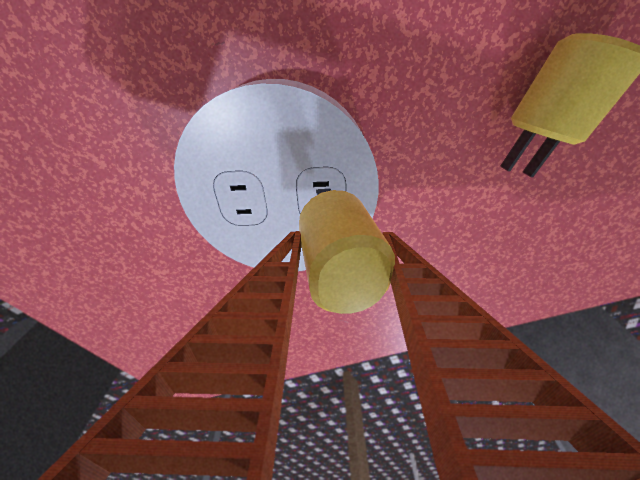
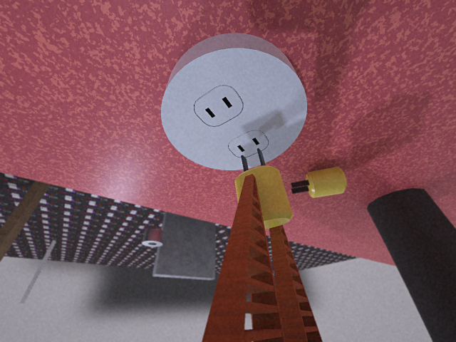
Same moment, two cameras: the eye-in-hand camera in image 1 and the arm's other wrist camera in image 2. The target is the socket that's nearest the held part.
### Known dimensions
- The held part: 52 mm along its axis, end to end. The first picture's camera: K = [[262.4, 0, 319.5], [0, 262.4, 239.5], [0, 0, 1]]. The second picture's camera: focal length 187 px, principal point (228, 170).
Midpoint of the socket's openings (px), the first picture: (321, 196)
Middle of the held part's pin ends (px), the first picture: (323, 203)
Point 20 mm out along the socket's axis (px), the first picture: (322, 218)
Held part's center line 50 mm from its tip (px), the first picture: (353, 280)
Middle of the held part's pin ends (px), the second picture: (251, 153)
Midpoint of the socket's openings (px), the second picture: (248, 145)
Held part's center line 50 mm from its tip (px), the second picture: (267, 222)
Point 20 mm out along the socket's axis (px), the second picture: (251, 165)
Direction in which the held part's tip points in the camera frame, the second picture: [-0.13, -0.86, 0.50]
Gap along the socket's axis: 0.0088 m
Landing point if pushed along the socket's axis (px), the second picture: (250, 144)
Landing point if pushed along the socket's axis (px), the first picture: (322, 194)
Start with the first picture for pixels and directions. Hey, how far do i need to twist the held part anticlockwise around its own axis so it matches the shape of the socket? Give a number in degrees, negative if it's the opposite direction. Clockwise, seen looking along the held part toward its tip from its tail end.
2.1
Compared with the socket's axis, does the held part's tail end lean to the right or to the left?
Right
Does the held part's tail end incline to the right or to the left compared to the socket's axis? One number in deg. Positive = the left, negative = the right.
-9.2
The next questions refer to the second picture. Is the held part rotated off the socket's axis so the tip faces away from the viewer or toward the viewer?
Toward
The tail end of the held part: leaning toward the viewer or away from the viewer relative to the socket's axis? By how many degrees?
Away, 8.4°
